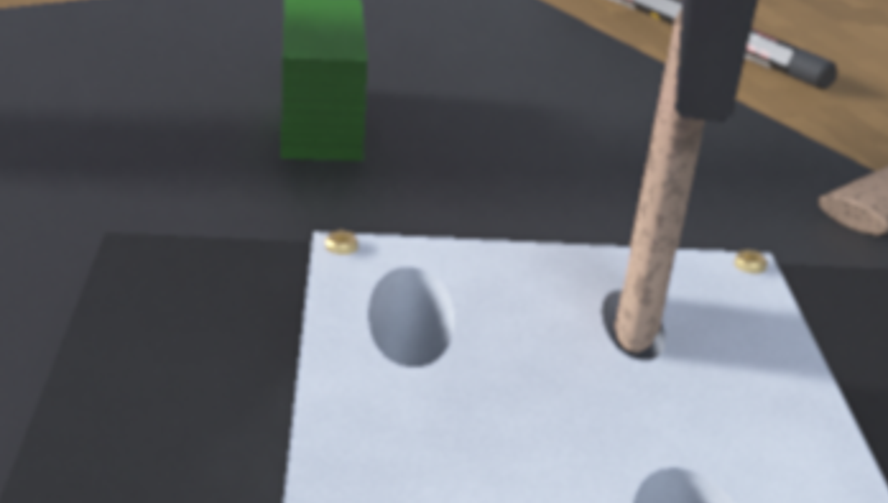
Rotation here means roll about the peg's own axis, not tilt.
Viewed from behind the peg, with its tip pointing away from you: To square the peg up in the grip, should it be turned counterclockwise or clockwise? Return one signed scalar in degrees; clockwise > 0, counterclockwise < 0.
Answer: -4
